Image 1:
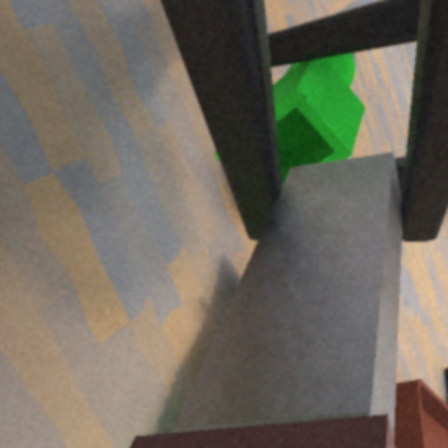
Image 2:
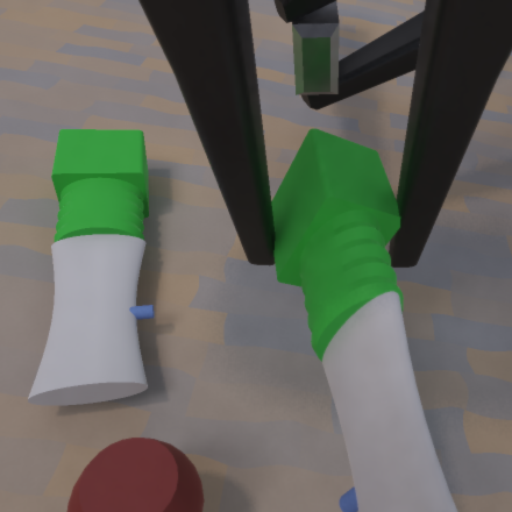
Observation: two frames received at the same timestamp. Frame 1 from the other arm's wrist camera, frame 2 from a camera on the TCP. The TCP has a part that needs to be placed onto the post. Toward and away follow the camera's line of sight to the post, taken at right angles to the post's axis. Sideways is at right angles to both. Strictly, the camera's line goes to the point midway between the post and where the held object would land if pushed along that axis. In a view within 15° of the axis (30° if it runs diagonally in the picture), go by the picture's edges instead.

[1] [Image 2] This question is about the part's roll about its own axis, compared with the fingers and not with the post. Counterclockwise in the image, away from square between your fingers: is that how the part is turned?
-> No
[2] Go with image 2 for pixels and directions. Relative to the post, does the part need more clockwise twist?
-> No.
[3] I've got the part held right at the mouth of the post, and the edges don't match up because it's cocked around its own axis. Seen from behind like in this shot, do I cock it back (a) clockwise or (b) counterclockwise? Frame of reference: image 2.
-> b
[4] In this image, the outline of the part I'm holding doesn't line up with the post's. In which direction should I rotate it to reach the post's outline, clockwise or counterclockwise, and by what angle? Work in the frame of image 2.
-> Counterclockwise, 28°.
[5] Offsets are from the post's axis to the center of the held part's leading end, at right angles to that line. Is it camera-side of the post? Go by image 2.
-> No.
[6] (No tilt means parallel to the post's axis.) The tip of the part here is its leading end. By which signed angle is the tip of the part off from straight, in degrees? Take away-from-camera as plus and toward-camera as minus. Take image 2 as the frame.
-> +4°
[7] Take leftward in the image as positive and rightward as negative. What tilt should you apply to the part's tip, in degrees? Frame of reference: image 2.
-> -7°
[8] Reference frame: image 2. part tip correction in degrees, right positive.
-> 7
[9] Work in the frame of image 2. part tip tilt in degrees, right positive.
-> -7
